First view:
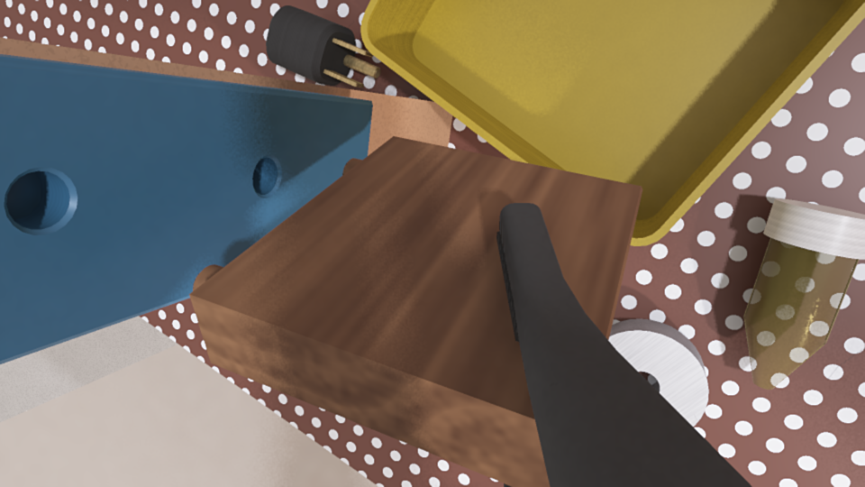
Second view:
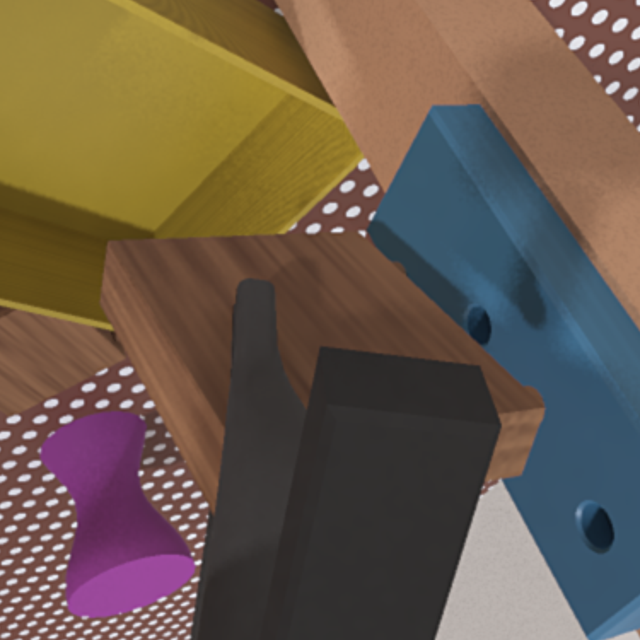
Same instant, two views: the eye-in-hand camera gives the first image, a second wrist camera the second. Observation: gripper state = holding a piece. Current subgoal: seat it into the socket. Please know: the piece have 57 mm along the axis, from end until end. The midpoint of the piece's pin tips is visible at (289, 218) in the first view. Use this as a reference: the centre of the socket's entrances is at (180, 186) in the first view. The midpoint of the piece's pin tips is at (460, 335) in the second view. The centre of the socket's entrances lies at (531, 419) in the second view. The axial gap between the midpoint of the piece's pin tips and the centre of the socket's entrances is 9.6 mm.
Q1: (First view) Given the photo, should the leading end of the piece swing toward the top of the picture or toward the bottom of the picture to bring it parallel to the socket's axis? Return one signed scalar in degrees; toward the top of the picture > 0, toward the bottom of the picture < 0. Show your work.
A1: Leading end at (289, 218)
50 mm back along its center line: (564, 295)
If it were straight, that would be at (565, 288)
The difference has a component of 7.4 px toward the bottom of the picture
At about 6.7 px/mm, that's 7.4 / 6.7 = 1.1 mm
Its rear end leans asin(1.1 / 50) = 1° that way, so its leading end points toward the top of the picture
Answer: -1

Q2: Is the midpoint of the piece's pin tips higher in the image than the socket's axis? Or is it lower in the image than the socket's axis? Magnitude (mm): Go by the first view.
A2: 0.9 mm lower

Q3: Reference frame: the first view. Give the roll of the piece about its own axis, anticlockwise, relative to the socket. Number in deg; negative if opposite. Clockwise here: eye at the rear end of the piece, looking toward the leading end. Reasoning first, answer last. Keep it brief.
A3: Across its leading end, its midline runs from (287, 204) to (291, 233)
Matched to the socket, that would run from (290, 202) to (287, 235)
So it's rolled about 20° anticlockwise
Answer: 20

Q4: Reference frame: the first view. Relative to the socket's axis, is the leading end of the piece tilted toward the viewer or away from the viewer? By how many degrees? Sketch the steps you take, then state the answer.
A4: If it were straight, the piece would be seen about 55° from end-on
It's seen about 56° from end-on
Its rear end leans 56 - 55 = 1° away from the viewer, so its leading end points toward the viewer
Answer: 1° toward

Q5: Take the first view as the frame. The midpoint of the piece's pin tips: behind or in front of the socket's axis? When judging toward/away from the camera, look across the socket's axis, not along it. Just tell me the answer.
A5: behind

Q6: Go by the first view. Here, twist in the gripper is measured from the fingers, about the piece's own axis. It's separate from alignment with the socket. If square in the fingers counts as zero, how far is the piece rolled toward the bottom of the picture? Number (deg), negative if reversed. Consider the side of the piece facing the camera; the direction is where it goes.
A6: 0
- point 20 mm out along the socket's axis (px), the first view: (283, 212)
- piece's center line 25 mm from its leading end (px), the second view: (338, 347)
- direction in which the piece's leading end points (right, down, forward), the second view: [0.90, -0.02, 0.43]
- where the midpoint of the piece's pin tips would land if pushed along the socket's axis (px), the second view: (503, 330)
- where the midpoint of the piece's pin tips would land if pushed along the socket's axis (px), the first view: (247, 208)

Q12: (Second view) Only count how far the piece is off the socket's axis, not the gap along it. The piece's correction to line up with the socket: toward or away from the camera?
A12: Toward

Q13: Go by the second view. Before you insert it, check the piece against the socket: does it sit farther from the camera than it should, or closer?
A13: Farther
